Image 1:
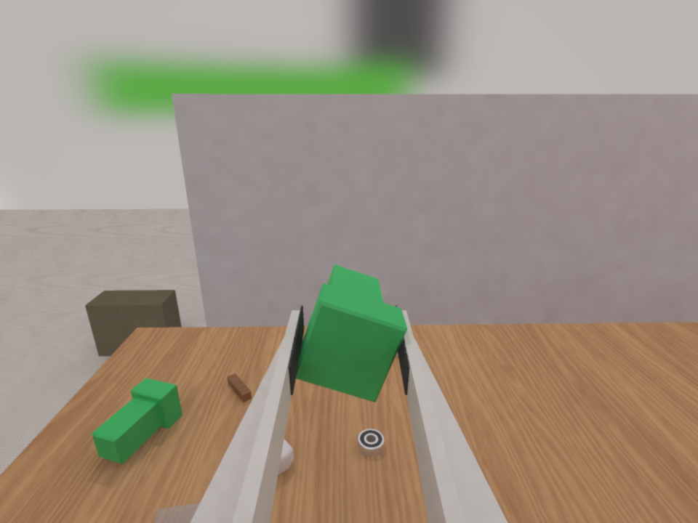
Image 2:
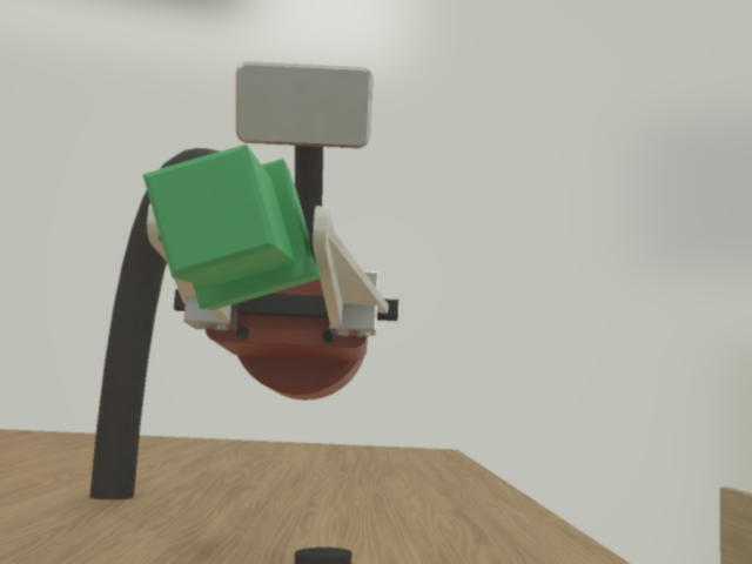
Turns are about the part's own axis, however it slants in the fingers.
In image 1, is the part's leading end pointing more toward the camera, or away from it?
away
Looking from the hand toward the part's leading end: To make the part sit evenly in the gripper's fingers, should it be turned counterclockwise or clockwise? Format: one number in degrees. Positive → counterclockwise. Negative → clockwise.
19
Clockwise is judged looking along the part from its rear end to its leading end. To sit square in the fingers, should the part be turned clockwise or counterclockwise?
counterclockwise
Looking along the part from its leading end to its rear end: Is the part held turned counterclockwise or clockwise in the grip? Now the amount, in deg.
counterclockwise, 19 degrees
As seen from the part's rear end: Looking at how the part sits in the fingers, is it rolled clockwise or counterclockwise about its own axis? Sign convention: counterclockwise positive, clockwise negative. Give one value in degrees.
-19
